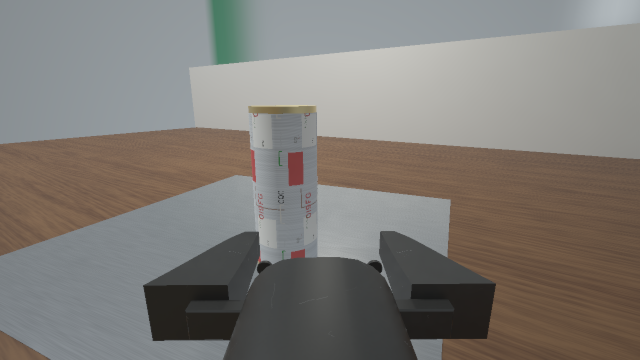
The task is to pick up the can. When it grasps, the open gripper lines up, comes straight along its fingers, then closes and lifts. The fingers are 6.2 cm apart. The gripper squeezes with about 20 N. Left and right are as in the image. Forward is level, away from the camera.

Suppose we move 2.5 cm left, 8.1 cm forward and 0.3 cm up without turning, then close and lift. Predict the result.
It slips out as the fingers close.

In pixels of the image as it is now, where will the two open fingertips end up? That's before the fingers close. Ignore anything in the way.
[246, 192] and [326, 191]

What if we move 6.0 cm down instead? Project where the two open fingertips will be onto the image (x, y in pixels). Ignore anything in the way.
[265, 338] and [374, 338]

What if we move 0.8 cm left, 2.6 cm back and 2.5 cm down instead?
[232, 319] and [369, 318]

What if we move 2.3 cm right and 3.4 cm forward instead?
[306, 217] and [405, 217]

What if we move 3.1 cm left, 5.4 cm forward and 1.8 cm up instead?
[227, 182] and [319, 181]

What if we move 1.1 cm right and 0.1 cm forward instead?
[281, 242] and [400, 241]

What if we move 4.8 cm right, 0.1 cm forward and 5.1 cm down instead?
[350, 324] and [460, 324]

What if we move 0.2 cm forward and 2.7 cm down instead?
[263, 286] and [376, 285]

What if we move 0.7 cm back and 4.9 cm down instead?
[262, 333] and [377, 333]
